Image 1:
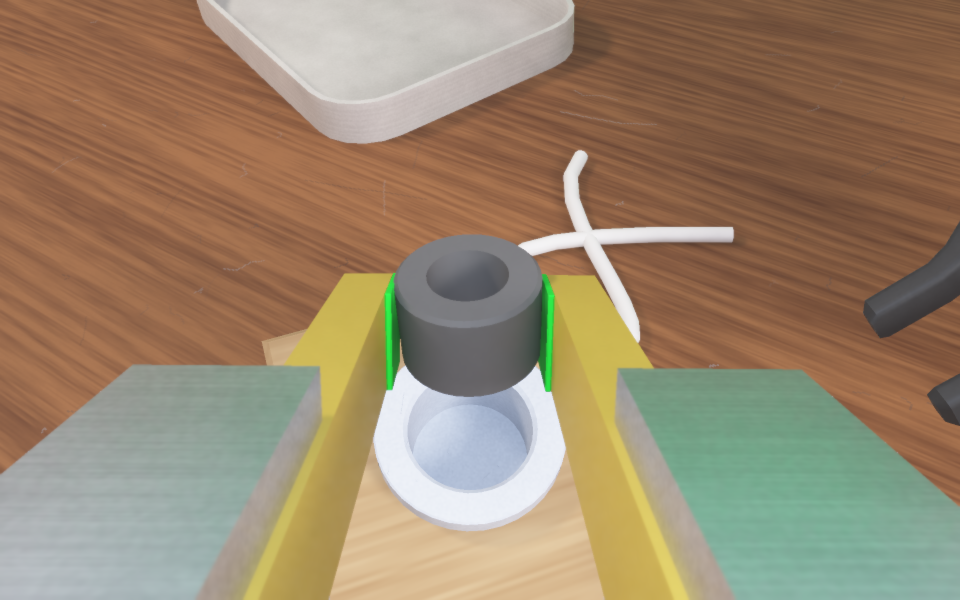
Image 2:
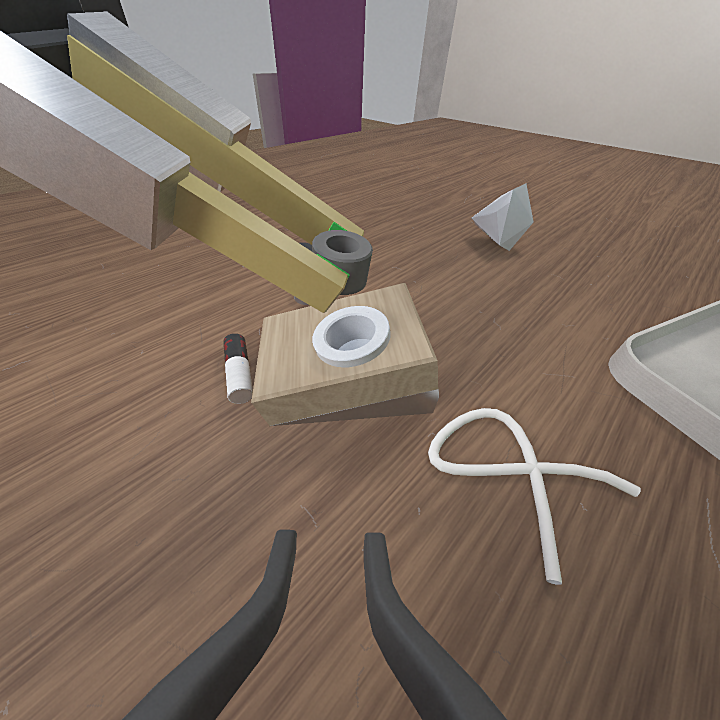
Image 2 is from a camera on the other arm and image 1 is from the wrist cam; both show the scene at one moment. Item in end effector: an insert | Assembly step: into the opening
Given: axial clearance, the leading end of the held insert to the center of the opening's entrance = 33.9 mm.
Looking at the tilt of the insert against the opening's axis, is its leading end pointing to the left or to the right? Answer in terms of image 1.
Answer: right

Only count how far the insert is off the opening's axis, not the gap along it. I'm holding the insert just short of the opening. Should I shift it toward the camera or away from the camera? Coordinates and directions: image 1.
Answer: I should shift it toward the camera.

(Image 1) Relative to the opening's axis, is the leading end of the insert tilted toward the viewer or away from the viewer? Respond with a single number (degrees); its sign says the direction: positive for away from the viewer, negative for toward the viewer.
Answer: -19

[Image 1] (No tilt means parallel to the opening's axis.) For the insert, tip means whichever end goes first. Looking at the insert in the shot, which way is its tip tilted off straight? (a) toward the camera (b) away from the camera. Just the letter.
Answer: a
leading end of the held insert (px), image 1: [471, 346]
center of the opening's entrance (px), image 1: [470, 426]
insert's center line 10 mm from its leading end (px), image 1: [469, 305]
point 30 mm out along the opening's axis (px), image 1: [471, 367]
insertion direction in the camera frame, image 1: [-0.02, 0.51, 0.86]
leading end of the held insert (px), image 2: [339, 277]
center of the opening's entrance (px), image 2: [349, 330]
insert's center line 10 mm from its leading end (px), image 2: [341, 258]
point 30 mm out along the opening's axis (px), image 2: [336, 285]
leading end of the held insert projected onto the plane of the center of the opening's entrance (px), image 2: [354, 330]
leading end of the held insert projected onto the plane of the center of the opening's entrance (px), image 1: [470, 415]
